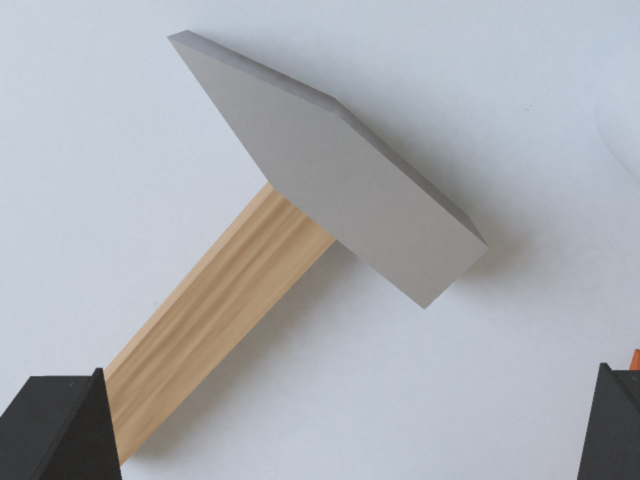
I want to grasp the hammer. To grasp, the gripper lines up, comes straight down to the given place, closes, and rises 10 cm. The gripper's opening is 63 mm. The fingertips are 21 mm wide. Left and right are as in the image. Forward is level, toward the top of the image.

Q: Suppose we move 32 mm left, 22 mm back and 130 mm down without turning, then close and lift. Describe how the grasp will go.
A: A finger hits the hammer on the way in.

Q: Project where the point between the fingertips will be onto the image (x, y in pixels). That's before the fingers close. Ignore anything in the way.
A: (237, 227)
